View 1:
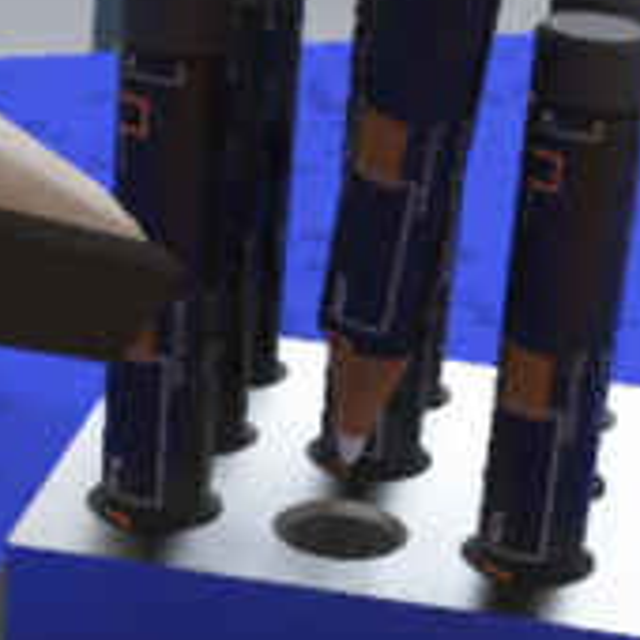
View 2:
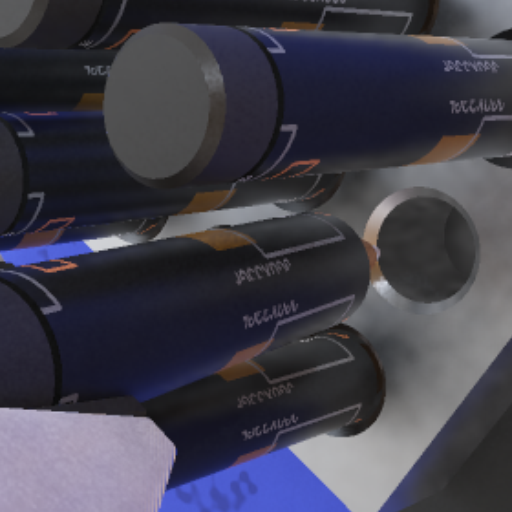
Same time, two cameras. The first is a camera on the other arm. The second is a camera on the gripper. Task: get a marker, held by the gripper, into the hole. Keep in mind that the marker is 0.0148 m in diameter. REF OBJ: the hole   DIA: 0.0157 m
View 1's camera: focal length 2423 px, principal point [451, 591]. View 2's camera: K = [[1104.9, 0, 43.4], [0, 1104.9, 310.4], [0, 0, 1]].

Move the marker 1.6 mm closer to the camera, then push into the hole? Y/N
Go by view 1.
No. Swing the marker's back end 5° left and 9° farther from the camera, pivoting on its leading end. Then make that move, and slide it straight in.
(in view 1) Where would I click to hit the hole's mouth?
[340, 529]
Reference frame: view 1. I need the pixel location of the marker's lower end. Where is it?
[346, 461]
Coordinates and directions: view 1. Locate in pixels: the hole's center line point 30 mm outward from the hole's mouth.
[359, 320]
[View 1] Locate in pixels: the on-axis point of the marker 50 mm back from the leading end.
[413, 124]
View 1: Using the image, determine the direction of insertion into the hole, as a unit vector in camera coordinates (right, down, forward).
[-0.10, 0.89, 0.45]
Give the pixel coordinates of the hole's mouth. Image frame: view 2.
[418, 251]
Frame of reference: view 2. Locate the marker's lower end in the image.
[375, 252]
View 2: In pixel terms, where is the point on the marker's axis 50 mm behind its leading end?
[197, 303]
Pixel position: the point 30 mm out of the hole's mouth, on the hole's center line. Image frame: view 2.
[296, 275]
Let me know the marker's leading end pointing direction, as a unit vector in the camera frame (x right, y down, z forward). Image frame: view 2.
[0.61, -0.15, 0.78]
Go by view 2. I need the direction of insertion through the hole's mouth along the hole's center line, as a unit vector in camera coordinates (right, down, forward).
[0.74, -0.14, 0.65]
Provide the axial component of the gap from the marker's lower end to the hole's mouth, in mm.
9.3 mm
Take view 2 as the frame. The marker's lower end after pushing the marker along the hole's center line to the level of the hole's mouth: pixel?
[410, 245]
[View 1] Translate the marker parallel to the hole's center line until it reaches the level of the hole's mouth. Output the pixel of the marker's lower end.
[341, 524]
